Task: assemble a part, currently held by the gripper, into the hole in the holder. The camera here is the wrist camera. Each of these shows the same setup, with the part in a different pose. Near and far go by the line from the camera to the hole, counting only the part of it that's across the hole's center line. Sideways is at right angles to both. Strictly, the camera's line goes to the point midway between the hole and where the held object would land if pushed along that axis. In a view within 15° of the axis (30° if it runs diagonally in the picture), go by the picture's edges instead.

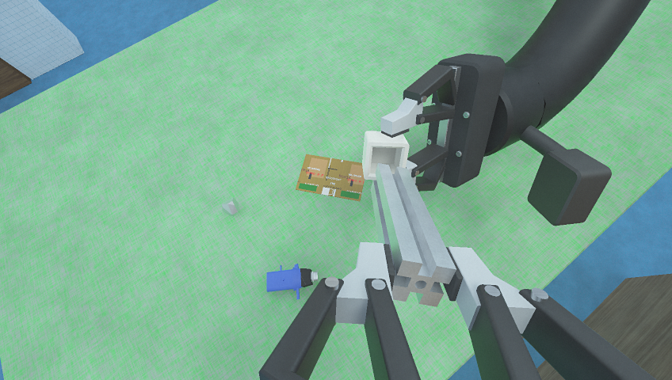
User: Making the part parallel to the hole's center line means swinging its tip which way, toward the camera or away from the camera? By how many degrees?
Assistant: toward, 3°
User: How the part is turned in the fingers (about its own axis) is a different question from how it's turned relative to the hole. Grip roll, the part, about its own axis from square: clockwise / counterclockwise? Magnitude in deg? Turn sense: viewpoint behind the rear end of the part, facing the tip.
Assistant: clockwise, 9°
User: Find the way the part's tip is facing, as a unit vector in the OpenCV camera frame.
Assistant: [0.04, -0.46, 0.89]

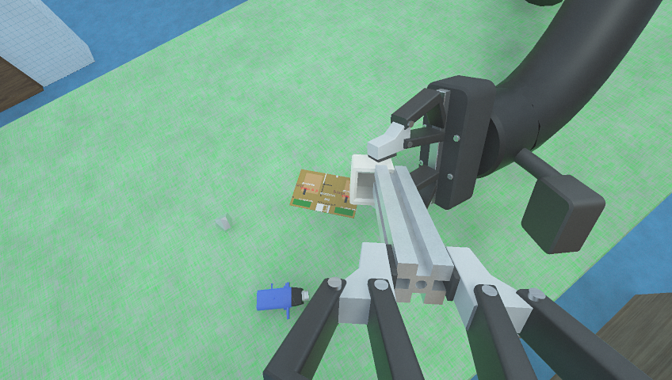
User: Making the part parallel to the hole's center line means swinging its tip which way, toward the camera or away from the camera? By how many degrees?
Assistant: toward, 2°
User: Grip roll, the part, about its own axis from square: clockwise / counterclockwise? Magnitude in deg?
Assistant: 0°
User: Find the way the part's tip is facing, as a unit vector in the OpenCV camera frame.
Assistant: [0.04, -0.46, 0.89]

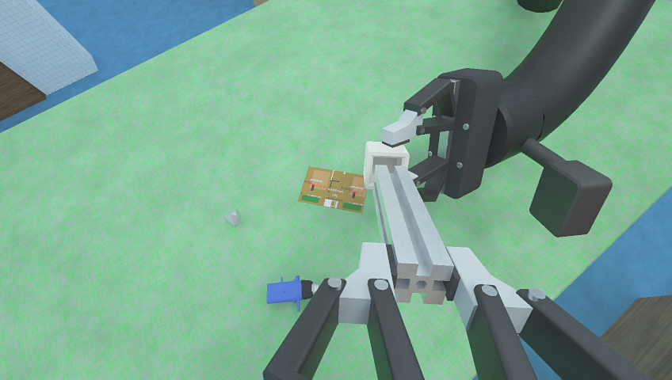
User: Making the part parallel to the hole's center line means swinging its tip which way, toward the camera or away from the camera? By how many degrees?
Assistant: 0°
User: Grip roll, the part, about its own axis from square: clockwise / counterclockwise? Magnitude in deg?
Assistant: 0°
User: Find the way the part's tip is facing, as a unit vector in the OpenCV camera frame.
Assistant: [0.04, -0.46, 0.89]

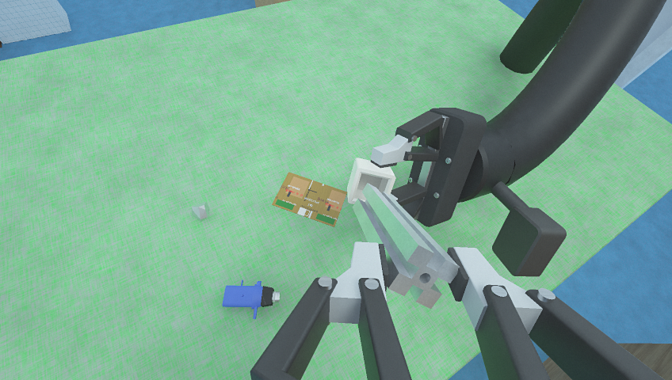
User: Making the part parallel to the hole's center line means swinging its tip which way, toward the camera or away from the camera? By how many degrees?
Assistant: toward, 7°
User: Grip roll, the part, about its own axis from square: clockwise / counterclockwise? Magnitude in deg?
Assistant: clockwise, 28°
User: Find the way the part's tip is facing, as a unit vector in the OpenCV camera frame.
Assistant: [-0.08, -0.26, 0.96]

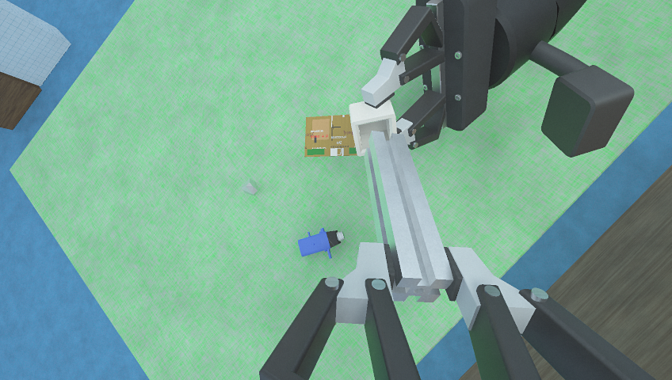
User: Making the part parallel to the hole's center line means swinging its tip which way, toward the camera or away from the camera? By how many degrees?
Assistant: 0°
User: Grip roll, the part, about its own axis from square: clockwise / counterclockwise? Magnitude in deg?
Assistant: clockwise, 8°
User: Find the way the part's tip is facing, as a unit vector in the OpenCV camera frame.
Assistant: [-0.03, -0.71, 0.70]

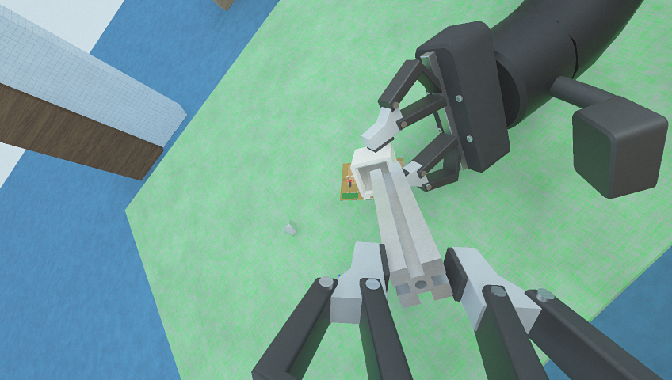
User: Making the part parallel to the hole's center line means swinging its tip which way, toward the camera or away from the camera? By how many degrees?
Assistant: toward, 9°
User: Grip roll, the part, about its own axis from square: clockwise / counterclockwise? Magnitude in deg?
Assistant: counterclockwise, 25°
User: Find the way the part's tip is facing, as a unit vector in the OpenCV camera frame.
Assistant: [0.04, -0.46, 0.89]

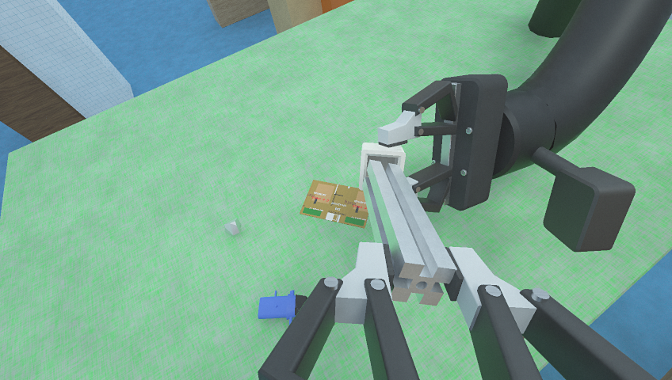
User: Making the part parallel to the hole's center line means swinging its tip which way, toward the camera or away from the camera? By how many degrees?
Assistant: away, 9°
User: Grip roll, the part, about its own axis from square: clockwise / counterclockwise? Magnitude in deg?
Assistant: clockwise, 10°
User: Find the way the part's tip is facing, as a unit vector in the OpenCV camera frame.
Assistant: [-0.03, -0.49, 0.87]

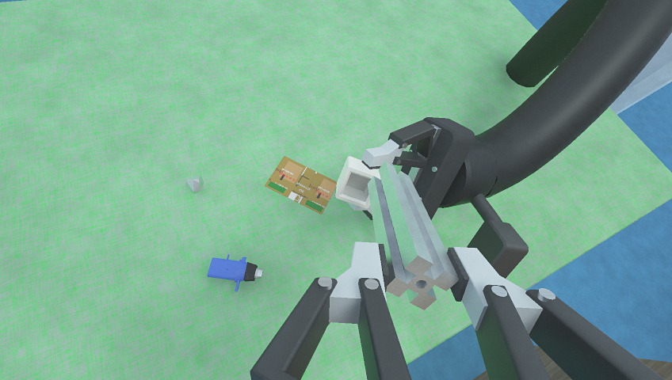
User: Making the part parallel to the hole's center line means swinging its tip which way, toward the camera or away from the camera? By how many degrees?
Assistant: toward, 1°
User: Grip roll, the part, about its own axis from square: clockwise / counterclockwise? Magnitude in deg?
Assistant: clockwise, 30°
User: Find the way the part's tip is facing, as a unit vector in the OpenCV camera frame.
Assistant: [0.04, -0.45, 0.89]
